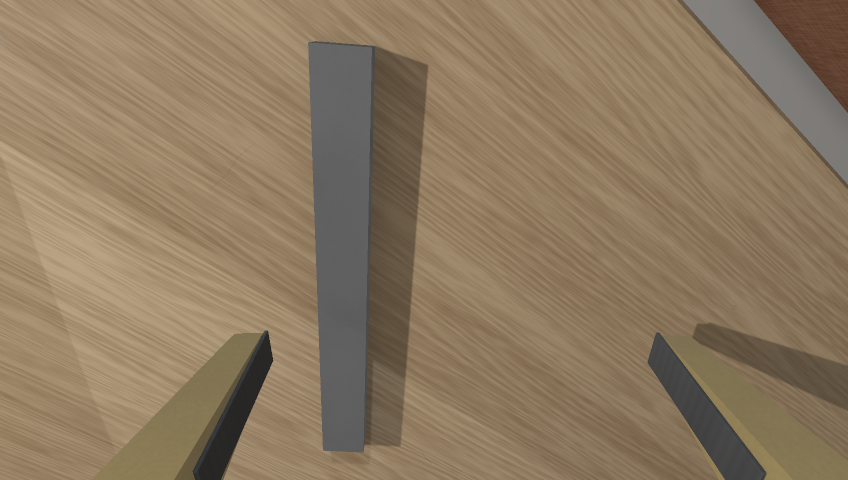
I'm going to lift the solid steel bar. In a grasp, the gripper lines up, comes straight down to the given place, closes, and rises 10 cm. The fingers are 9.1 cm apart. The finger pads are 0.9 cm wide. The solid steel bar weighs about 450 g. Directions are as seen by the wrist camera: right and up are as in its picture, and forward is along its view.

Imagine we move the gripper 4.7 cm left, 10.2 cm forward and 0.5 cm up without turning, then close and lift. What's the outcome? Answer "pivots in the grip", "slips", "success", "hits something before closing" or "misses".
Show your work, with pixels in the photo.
Open fingertips: [245, 282] and [440, 283]
Their height above the table: 0.6 cm
Way in: clear.
The fingers overlap it by 0.7 cm from their tips.
Width at the pads: 2.2 cm
Once gripped, the pads press on it head-on.
Weight: about 450 g
Center of mass: [344, 286], 0.1 cm horizontally from the middle of where it's gripped
The pads can hold that.
Answer: success
